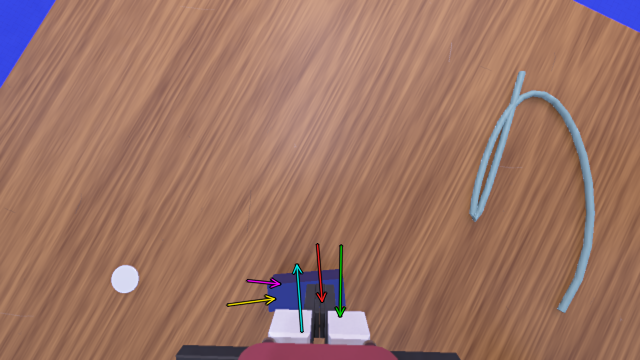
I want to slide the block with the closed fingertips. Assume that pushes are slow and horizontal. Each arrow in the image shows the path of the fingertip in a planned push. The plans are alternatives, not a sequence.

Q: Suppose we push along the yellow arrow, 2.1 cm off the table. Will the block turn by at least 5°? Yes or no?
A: No

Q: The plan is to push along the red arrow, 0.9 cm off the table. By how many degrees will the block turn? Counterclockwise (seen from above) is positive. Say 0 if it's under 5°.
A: -53

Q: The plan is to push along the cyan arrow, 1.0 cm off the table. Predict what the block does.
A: It slides, and turns clockwise by about 50° (seen from above).

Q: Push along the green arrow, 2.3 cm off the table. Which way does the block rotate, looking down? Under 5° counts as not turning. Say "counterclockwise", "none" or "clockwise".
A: clockwise
